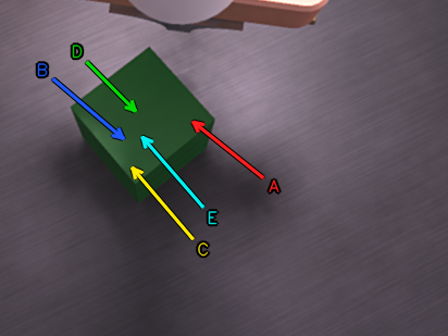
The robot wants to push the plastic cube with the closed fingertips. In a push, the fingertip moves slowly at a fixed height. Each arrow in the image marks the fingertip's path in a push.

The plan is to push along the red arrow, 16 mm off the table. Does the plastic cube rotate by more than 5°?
Yes
